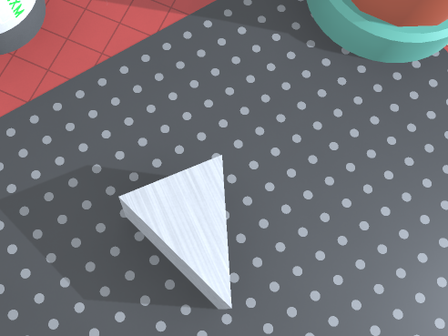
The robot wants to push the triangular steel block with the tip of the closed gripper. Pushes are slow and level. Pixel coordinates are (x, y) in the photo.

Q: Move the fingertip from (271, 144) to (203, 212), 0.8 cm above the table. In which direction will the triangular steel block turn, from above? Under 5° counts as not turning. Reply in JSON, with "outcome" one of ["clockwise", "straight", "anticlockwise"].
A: {"outcome": "anticlockwise"}
